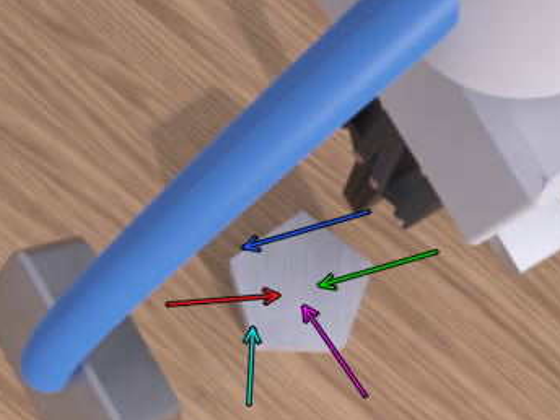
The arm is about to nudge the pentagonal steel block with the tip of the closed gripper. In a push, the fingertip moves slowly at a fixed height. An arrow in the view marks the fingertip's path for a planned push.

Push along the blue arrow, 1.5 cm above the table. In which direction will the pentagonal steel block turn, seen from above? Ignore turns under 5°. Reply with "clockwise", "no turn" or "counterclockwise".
counterclockwise
